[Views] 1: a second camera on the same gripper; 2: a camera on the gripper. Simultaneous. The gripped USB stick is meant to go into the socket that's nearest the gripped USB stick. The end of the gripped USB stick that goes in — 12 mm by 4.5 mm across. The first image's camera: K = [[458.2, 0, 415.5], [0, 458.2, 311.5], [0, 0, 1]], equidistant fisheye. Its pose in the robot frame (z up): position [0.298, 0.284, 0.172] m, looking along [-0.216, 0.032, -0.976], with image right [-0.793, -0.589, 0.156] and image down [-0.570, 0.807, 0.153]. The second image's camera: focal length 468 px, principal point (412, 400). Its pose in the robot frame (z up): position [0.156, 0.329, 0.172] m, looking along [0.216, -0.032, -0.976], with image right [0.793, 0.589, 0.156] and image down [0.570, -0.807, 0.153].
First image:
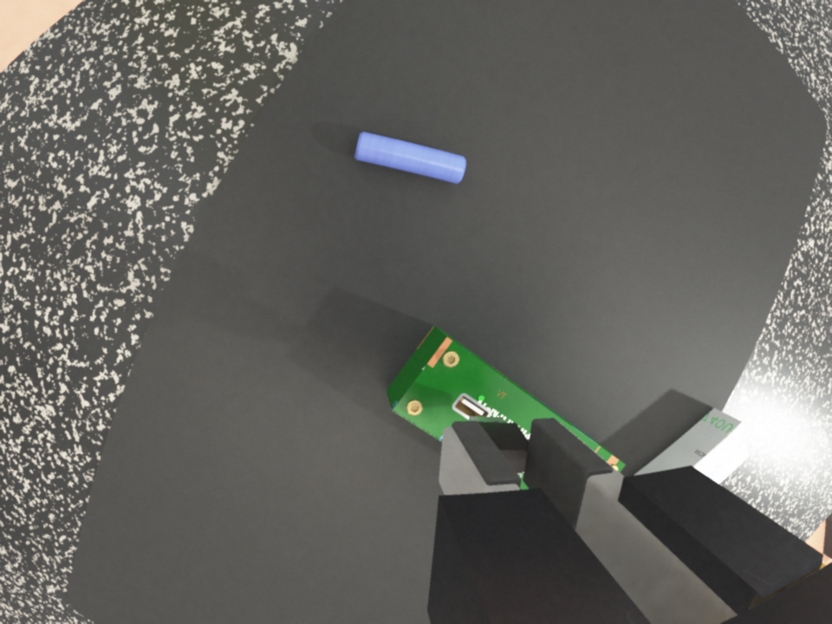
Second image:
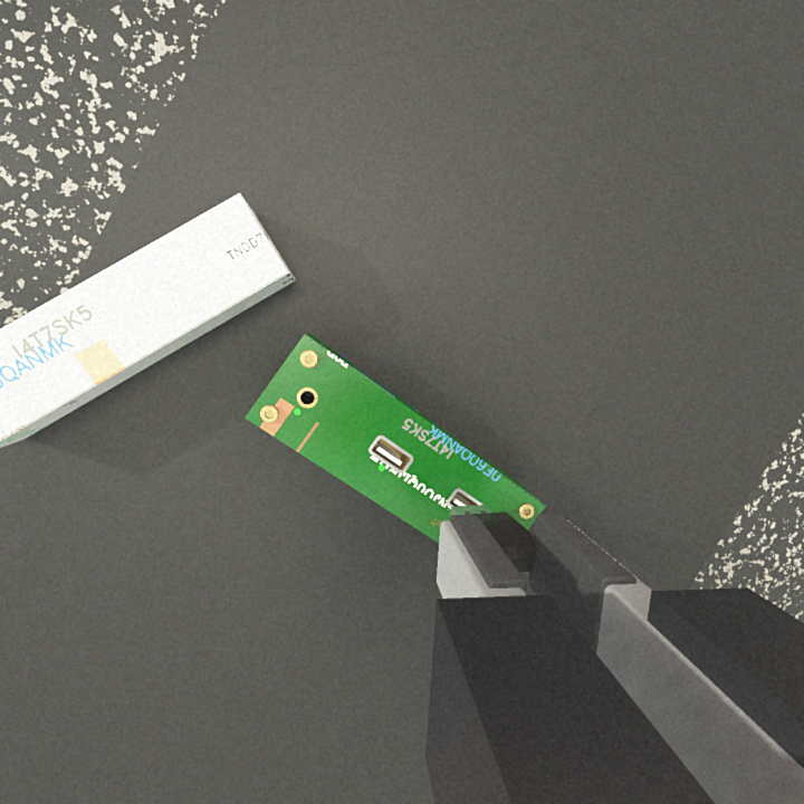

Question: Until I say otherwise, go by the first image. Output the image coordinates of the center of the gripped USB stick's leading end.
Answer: (485, 422)
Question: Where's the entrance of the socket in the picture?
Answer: (472, 409)
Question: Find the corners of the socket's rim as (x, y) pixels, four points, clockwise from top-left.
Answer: (463, 395), (489, 412), (480, 424), (454, 406)
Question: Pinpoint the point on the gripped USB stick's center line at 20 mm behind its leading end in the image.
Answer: (496, 445)
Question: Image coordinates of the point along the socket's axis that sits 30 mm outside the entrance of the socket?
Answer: (498, 444)
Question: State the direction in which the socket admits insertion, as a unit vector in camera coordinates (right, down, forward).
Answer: [-0.16, -0.15, 0.98]
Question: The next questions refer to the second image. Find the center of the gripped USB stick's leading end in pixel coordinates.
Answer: (467, 511)
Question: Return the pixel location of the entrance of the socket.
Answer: (467, 506)
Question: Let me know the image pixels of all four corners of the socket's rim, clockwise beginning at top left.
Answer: (457, 490), (486, 510), (477, 522), (448, 502)
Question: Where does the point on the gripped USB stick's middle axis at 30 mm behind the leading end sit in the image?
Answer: (511, 556)
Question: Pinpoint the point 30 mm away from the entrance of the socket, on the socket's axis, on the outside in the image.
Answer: (496, 546)
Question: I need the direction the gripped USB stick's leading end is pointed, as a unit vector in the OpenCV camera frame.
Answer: [-0.28, -0.17, 0.95]
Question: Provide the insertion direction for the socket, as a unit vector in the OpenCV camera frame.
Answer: [-0.16, -0.15, 0.98]
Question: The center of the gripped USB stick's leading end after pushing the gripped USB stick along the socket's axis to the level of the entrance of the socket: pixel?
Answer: (460, 502)
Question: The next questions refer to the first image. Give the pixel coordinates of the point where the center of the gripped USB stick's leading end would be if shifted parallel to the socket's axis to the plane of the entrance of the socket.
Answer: (478, 413)
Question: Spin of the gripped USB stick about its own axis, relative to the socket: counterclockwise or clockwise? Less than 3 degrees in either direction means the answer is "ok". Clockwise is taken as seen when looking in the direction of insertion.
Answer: counterclockwise
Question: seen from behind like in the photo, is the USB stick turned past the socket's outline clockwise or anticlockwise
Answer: anticlockwise
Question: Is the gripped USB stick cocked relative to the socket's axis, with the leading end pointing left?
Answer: no
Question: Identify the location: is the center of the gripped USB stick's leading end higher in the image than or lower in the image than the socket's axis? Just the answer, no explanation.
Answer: lower
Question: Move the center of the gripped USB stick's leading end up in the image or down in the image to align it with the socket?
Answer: up
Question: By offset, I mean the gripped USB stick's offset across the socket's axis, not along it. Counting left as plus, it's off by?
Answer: -2.5 mm
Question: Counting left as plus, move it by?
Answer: 2.5 mm
